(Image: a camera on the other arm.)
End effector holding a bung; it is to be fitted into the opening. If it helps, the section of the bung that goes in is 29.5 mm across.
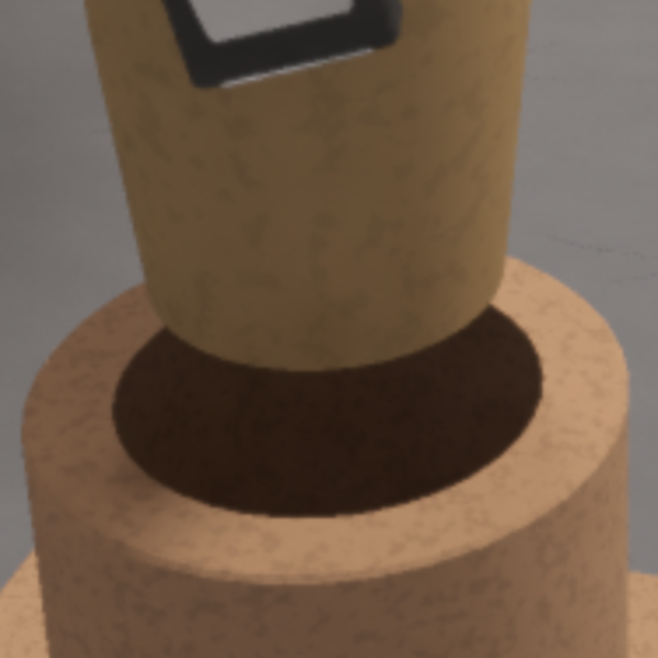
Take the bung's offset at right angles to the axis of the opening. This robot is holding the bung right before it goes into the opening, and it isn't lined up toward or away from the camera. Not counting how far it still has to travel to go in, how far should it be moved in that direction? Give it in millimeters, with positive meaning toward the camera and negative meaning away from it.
+4.6 mm
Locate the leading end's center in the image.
(328, 267)
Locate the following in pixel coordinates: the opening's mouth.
(330, 386)
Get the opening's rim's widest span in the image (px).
431
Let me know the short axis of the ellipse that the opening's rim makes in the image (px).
243
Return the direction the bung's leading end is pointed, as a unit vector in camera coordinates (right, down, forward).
[-0.04, 0.89, 0.45]
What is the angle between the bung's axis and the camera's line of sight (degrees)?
57
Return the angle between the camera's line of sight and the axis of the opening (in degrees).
55
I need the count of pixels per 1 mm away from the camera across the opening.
8.1
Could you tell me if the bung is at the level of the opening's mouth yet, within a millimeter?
No
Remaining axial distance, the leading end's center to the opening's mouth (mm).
7.0 mm
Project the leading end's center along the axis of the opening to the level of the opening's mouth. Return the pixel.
(333, 349)
